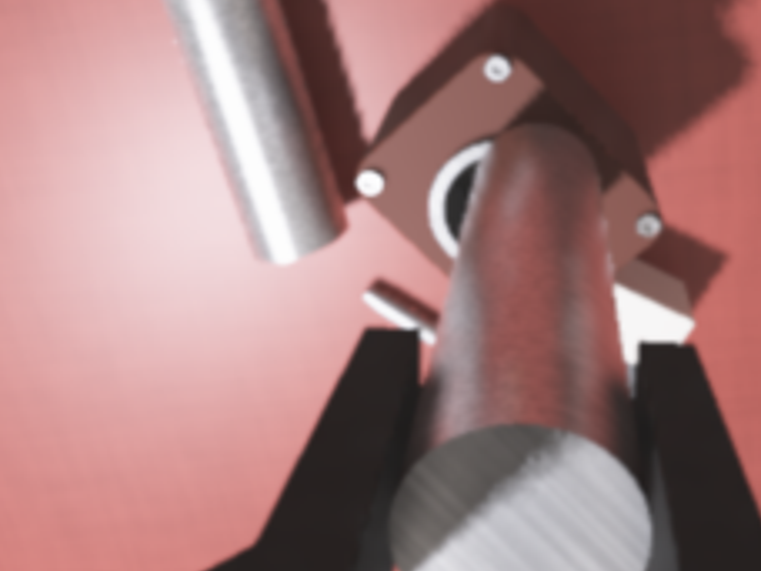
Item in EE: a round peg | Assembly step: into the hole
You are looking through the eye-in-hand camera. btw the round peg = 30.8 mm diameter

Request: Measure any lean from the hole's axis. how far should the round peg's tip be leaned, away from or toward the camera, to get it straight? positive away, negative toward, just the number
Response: -3°
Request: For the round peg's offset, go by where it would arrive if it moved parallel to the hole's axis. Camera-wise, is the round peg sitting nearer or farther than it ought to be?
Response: nearer
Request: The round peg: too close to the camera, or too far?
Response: Too close
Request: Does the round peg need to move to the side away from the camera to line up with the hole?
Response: Yes
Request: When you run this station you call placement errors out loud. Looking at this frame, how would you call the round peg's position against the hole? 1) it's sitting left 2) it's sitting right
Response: 2
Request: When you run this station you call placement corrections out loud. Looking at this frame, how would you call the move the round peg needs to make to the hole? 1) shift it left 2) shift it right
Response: 1
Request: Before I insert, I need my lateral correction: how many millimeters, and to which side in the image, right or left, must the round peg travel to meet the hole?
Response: 8.6 mm, left
